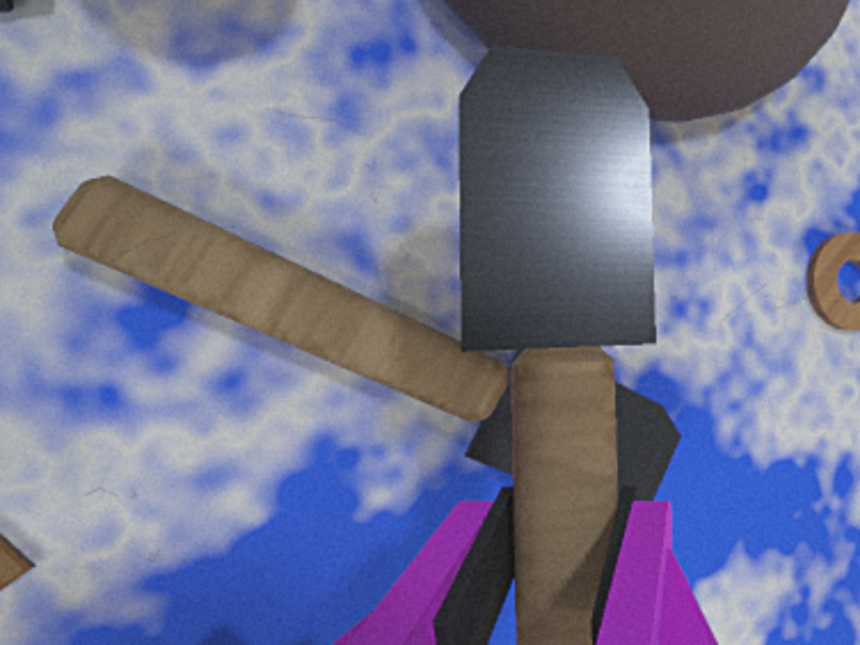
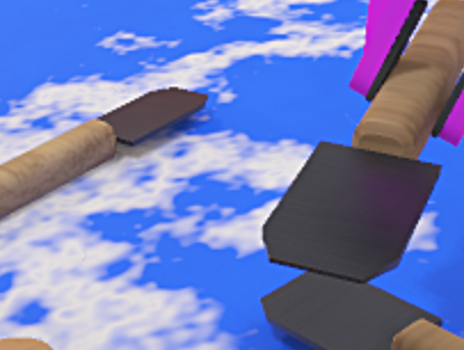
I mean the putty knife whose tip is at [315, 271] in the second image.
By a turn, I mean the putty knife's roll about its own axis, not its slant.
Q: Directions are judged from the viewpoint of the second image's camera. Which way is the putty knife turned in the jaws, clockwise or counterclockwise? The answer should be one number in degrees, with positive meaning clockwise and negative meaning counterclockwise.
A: -19

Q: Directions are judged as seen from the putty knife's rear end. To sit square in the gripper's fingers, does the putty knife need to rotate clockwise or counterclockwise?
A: Counterclockwise

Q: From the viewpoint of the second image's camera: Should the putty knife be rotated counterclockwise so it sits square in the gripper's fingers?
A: No
